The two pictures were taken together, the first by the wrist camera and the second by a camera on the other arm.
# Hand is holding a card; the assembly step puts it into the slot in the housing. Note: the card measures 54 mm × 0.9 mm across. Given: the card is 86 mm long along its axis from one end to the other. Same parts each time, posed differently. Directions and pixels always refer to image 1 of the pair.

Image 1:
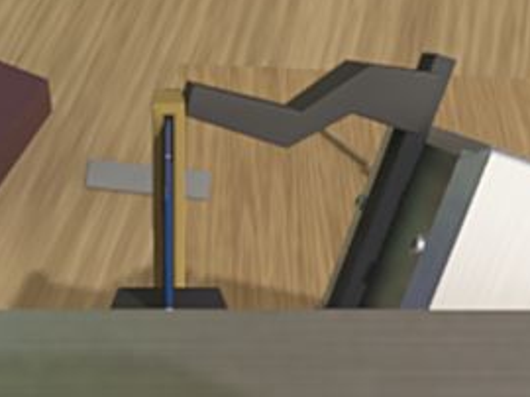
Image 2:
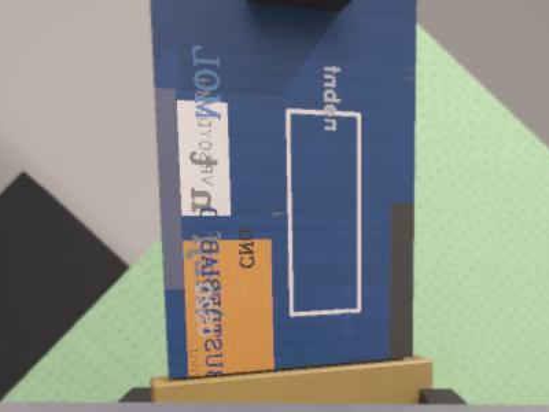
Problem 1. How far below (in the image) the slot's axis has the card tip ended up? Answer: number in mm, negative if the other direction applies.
0.0

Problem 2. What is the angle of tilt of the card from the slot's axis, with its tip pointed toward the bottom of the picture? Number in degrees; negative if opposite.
0

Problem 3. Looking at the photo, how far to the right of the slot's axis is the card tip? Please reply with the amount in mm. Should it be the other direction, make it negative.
0.0
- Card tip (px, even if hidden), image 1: (168, 231)
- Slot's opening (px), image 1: (168, 230)
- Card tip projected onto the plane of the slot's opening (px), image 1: (168, 230)
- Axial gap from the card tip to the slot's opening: 0.2 mm

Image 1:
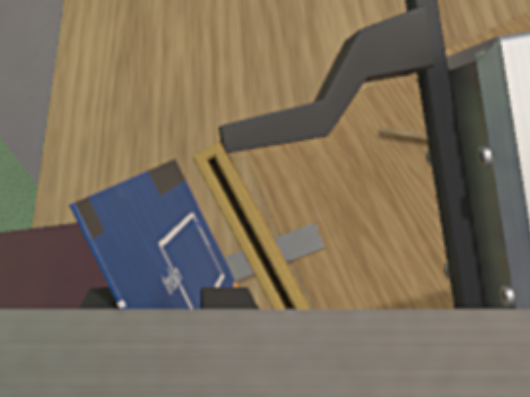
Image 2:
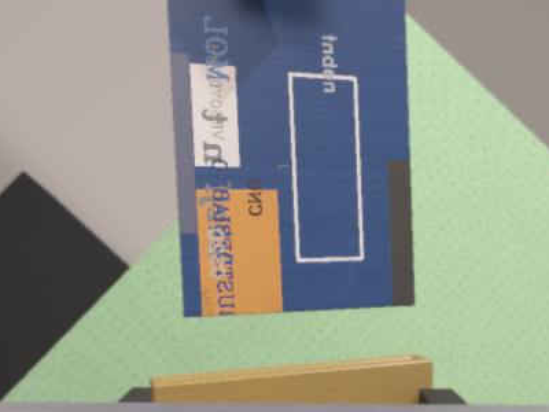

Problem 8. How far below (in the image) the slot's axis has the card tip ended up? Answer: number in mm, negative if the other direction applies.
-0.4

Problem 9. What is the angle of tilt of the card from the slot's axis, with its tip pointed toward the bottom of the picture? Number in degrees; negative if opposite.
-2

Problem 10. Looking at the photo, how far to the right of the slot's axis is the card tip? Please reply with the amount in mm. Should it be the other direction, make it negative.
-9.3
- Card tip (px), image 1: (223, 260)
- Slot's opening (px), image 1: (261, 256)
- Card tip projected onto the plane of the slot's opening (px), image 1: (224, 254)
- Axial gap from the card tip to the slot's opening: 10.9 mm

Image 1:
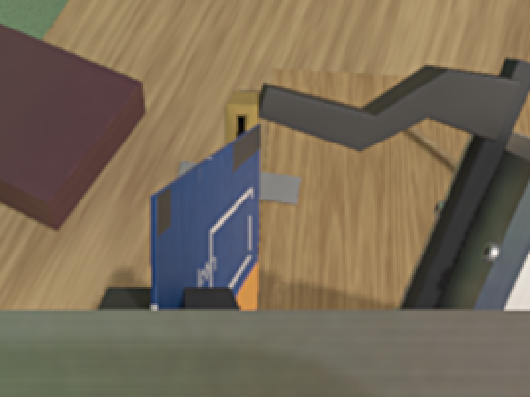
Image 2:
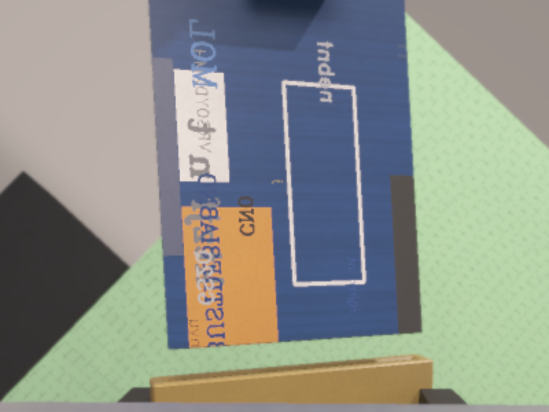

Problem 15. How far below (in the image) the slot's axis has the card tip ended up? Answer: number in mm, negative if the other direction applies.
0.3

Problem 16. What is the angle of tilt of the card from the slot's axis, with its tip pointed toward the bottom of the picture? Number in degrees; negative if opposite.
0

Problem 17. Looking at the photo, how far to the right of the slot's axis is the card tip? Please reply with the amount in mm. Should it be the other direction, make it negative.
4.7
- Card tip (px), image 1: (256, 238)
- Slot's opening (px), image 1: (238, 229)
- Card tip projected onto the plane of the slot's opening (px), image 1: (257, 231)
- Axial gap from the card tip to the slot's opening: 6.6 mm

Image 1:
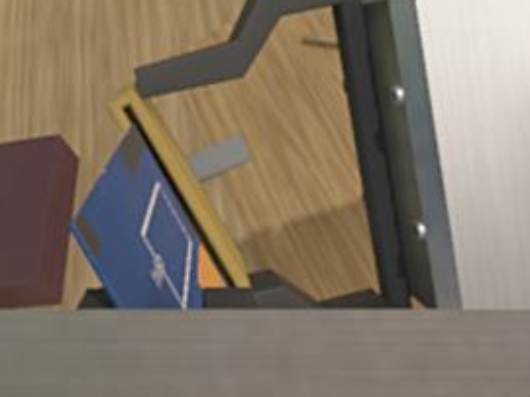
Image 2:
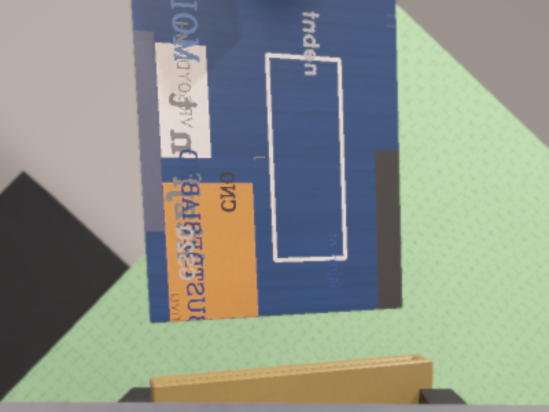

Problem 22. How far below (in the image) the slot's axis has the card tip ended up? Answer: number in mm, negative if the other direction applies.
2.6

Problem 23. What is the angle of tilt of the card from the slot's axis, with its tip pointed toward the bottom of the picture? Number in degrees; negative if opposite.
-2

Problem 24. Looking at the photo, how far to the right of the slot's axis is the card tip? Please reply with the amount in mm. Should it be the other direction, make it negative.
1.3
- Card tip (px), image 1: (187, 223)
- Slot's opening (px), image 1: (181, 202)
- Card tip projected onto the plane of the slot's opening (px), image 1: (186, 212)
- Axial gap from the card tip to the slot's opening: 11.4 mm

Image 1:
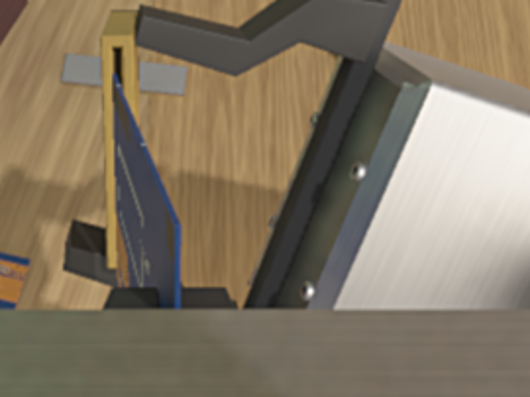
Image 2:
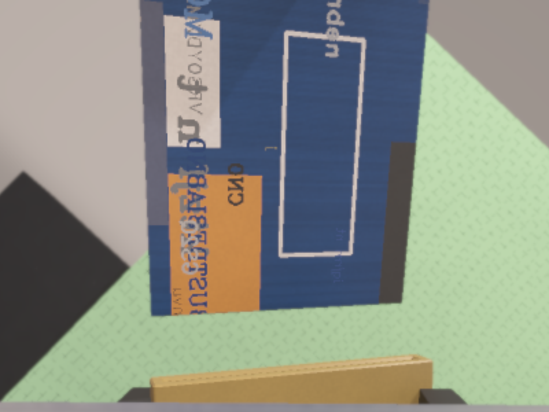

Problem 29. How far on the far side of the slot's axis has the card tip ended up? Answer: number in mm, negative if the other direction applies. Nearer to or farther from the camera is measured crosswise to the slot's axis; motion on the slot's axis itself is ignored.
2.7

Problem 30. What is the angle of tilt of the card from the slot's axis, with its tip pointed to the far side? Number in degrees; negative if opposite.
2
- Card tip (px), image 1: (116, 187)
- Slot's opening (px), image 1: (119, 158)
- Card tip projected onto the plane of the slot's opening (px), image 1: (119, 168)
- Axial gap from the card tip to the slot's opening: 12.6 mm
